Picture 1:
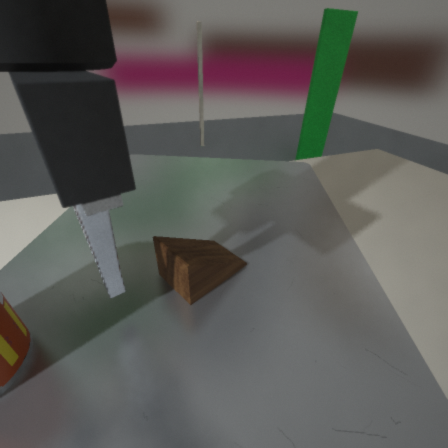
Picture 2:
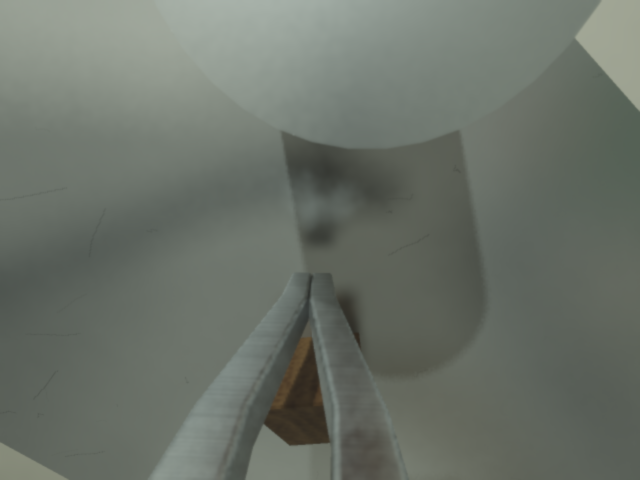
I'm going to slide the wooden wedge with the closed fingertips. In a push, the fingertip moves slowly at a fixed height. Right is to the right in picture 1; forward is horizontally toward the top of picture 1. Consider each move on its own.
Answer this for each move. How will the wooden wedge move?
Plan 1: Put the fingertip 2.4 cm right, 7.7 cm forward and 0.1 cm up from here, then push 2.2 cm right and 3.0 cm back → It slides, and turns counterclockwise by about 15° (seen from above).
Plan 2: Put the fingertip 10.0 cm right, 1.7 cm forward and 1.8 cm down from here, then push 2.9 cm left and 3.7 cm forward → It slides, and turns counterclockwise by about 25° (seen from above).
